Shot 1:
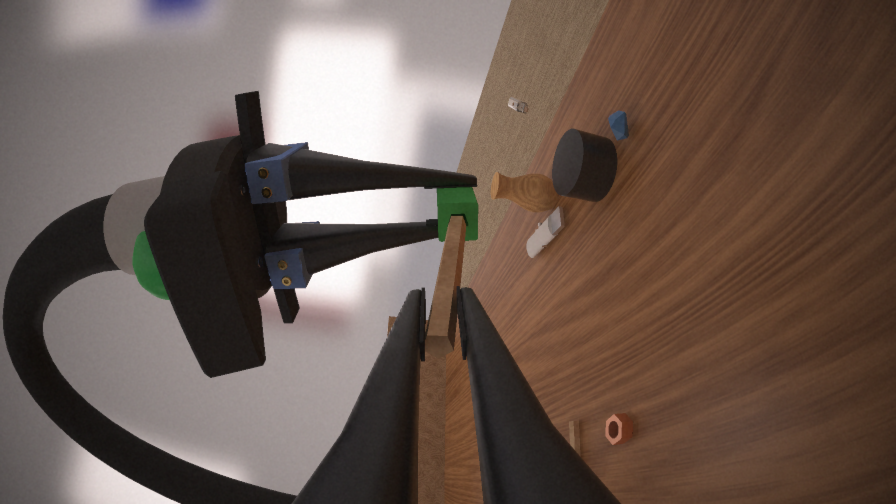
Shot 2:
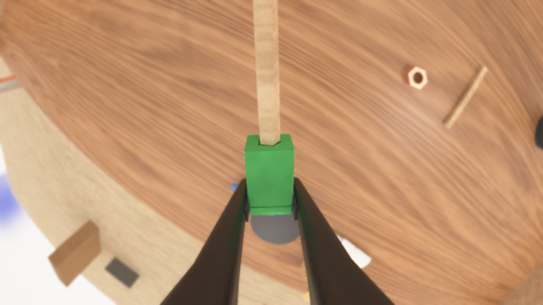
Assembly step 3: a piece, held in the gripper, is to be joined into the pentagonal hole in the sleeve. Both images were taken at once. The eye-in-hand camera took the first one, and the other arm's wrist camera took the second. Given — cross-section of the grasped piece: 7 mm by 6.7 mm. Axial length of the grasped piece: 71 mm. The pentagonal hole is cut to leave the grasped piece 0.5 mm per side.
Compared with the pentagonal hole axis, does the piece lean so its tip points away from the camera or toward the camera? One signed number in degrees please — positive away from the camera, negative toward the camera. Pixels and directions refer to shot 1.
1

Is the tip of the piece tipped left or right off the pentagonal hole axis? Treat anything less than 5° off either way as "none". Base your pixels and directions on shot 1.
Right

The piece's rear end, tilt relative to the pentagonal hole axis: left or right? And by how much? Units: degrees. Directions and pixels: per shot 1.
Left, 7°

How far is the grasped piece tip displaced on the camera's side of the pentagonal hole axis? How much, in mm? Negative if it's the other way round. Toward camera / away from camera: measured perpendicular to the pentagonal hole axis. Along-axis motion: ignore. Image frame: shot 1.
0.0

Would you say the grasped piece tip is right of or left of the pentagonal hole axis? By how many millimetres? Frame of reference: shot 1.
Left, 0.4 mm

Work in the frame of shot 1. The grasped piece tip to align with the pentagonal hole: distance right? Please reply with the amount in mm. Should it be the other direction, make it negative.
0.4
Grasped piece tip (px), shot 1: (457, 223)
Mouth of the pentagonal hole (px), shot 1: (458, 222)
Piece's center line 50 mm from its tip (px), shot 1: (445, 294)
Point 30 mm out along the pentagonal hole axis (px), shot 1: (464, 258)
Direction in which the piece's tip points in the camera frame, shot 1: [0.08, -0.44, 0.89]
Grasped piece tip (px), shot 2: (269, 140)
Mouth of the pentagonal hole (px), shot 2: (268, 141)
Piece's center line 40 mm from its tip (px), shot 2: (264, 17)
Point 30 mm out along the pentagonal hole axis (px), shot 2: (266, 52)
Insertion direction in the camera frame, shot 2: [0.02, 0.91, 0.41]
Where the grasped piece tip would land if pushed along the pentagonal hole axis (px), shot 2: (269, 142)
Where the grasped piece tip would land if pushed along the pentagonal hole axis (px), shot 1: (456, 222)

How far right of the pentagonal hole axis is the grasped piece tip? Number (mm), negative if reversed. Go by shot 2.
0.1

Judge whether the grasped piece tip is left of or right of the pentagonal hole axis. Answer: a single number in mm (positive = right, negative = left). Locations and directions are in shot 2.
0.1
